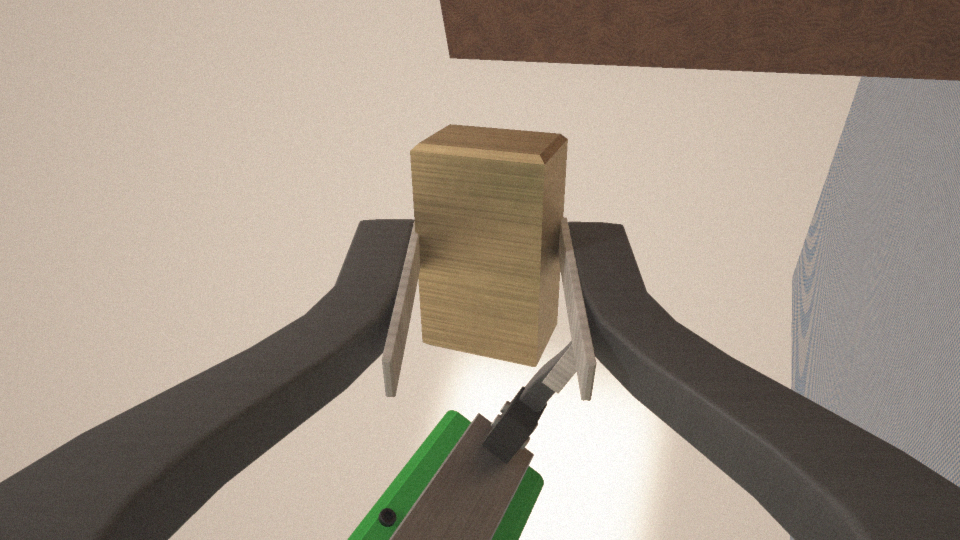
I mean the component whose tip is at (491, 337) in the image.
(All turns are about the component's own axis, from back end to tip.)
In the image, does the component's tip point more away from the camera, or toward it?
away

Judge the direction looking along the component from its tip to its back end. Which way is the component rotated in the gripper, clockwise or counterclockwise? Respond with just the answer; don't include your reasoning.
counterclockwise

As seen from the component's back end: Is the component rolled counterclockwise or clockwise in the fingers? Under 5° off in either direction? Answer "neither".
clockwise
